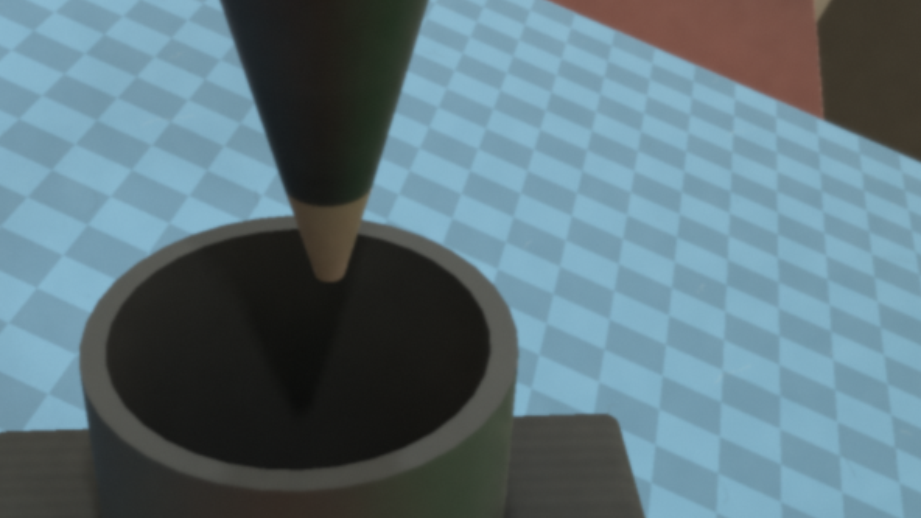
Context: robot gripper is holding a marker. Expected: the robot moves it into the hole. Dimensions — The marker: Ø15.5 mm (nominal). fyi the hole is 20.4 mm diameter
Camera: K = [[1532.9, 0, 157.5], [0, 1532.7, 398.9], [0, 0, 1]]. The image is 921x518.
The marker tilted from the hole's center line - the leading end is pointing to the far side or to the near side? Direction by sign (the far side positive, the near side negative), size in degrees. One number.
0
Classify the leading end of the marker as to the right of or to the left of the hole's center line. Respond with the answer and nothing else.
Right
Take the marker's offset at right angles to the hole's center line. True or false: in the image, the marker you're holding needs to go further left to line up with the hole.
True
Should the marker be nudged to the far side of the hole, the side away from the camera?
No
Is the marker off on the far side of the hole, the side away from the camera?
Yes
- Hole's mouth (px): (295, 338)
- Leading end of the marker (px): (329, 273)
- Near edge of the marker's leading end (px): (330, 281)
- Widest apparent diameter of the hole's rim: 385 px
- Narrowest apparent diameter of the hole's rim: 240 px
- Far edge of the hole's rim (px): (294, 229)
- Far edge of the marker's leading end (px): (329, 264)
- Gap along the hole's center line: 1.7 mm
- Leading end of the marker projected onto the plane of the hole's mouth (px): (330, 298)
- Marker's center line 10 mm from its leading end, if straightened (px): (327, 111)
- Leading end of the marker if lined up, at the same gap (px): (294, 313)
